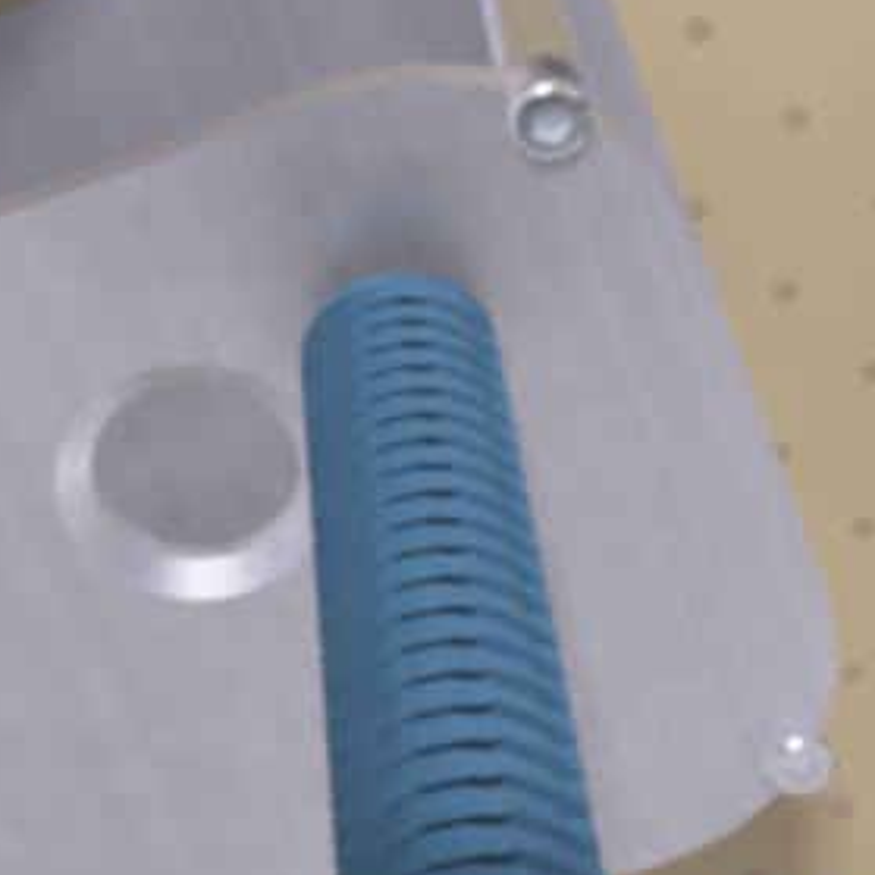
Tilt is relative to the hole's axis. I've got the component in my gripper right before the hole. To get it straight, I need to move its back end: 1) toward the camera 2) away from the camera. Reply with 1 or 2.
1

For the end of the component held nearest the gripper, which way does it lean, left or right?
right

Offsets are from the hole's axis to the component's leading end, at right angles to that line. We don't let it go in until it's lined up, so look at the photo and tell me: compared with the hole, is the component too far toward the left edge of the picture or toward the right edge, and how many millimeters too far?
Toward the right edge, 12 mm

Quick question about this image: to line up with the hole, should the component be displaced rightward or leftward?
It should be displaced leftward.

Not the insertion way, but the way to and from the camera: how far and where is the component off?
11 mm too close to the camera

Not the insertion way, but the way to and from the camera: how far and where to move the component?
11 mm farther from the camera
